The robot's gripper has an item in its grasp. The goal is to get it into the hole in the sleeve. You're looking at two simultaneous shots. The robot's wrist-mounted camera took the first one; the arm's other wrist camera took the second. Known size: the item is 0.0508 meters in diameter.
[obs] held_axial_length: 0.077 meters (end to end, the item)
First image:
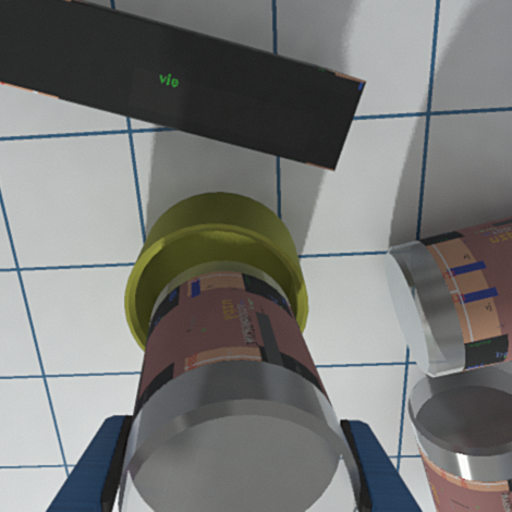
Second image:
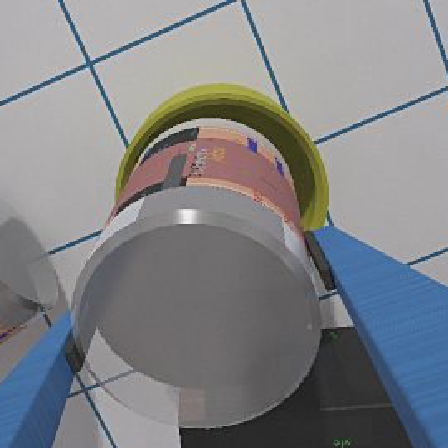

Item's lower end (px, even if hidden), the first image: [221, 324]
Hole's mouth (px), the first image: [216, 309]
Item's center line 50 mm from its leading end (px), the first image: [231, 419]
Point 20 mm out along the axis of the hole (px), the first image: [213, 342]
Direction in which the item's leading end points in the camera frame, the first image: [-0.06, -0.28, 0.96]
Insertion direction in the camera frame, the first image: [0.02, -0.35, 0.93]
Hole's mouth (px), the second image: [221, 200]
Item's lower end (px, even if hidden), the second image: [211, 197]
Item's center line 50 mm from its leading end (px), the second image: [202, 269]
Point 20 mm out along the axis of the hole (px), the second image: [223, 218]
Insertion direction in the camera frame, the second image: [0.01, -0.25, 0.97]
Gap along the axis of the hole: 4.6 mm
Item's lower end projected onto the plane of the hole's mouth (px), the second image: [211, 193]
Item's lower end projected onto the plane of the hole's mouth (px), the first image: [222, 317]
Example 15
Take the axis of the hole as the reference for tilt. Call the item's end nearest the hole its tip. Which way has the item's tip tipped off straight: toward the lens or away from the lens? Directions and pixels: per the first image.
Away from the lens, by 4.8°.
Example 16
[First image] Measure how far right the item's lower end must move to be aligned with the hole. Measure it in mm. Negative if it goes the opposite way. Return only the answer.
-2.5
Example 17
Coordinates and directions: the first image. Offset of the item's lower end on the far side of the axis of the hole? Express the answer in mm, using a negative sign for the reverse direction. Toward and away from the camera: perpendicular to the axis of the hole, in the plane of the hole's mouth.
3.1
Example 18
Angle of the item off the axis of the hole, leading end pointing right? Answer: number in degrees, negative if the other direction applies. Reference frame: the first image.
-4.6
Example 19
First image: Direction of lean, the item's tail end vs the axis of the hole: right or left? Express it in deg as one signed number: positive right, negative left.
4.6
